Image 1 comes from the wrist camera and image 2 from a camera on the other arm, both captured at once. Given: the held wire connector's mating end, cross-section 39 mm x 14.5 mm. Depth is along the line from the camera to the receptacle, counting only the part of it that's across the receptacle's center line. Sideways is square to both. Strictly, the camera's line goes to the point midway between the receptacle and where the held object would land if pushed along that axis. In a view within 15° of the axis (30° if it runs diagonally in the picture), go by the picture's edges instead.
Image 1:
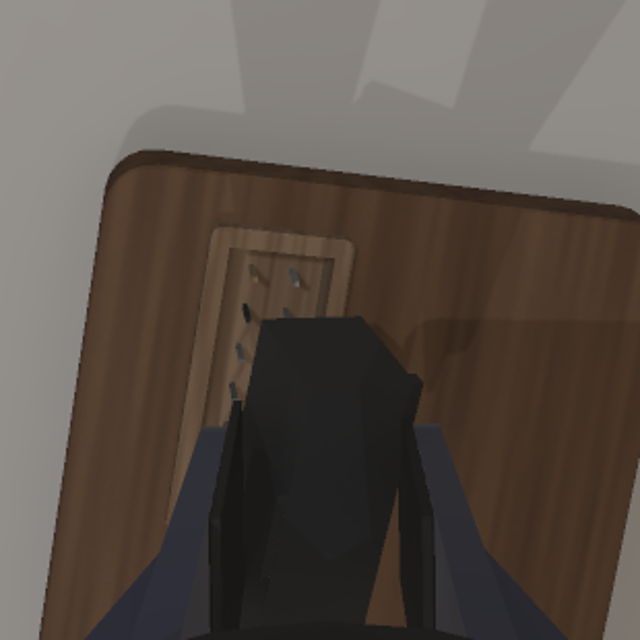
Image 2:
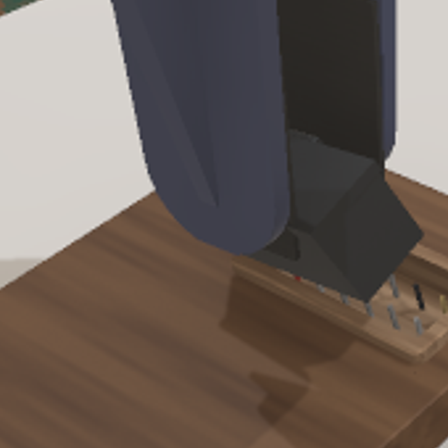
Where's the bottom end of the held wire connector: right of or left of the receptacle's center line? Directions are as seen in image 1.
right
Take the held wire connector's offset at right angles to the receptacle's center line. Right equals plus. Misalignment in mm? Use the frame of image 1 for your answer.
1 mm
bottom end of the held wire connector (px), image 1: (283, 445)
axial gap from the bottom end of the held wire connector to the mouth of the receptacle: 0.007 m
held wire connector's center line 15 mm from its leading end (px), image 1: (327, 519)
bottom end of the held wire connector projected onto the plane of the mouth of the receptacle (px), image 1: (277, 422)
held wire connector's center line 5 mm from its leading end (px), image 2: (301, 220)
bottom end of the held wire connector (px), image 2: (317, 240)
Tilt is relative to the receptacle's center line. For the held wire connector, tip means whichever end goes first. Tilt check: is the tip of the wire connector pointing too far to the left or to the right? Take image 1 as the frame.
left
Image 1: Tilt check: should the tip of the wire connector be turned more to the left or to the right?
right
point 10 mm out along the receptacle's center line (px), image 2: (347, 223)
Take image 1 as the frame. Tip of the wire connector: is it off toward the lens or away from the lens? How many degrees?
Toward the lens, 13°
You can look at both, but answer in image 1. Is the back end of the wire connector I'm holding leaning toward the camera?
No.
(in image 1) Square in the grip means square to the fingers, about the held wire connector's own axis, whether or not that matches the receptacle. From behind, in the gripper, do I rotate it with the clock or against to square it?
against
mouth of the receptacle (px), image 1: (260, 387)
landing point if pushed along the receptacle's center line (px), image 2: (327, 271)
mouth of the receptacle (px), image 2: (362, 269)
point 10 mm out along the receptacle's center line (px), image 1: (269, 421)
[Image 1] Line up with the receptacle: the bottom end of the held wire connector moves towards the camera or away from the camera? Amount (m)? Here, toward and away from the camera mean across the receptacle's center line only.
towards, 0.006 m
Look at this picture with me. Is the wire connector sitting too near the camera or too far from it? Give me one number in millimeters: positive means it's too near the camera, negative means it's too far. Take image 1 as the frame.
-6 mm
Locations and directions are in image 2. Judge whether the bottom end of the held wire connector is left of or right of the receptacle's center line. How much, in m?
left, 0.005 m
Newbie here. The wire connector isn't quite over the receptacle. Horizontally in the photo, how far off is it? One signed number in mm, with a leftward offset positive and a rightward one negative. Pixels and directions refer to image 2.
+5 mm
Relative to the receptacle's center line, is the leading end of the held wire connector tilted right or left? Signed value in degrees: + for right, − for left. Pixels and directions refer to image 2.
17
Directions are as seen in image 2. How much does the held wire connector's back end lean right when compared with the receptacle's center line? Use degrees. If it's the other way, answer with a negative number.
-17
